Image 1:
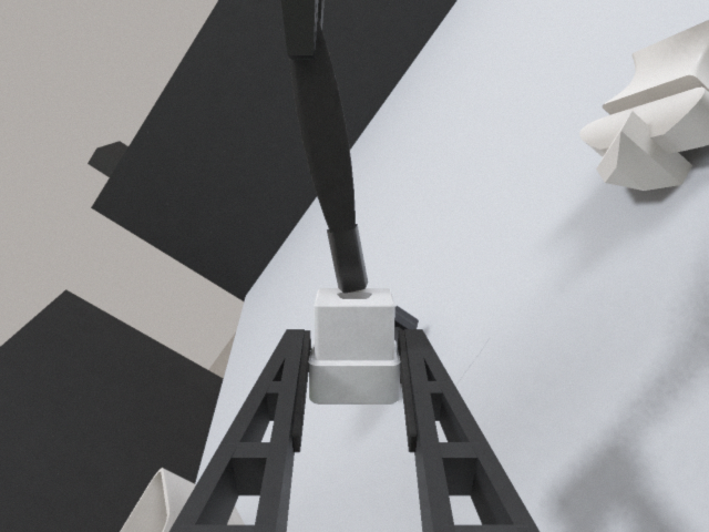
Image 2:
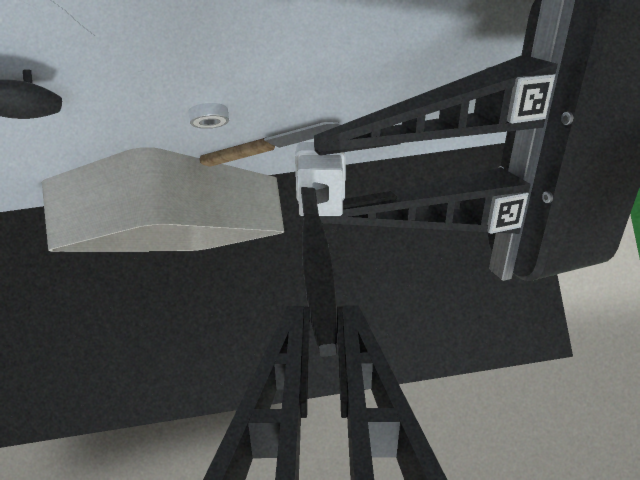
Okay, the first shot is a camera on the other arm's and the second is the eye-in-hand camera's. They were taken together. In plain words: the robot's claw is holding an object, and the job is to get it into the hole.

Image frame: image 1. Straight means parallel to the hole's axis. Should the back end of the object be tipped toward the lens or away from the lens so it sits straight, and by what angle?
Away from the lens, 5.1°
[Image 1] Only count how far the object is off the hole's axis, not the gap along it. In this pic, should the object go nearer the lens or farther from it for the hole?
Nearer
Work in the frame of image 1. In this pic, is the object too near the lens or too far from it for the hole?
Too far
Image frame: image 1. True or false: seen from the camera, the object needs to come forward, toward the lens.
True
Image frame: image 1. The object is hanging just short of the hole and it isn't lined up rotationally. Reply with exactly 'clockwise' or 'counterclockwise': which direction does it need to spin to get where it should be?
clockwise
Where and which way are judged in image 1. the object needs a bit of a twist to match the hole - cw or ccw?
cw
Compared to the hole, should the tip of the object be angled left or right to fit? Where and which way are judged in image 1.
Left.
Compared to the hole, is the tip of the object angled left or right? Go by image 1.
Right.
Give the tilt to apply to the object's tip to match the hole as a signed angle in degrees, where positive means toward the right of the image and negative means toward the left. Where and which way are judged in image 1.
-10.3°
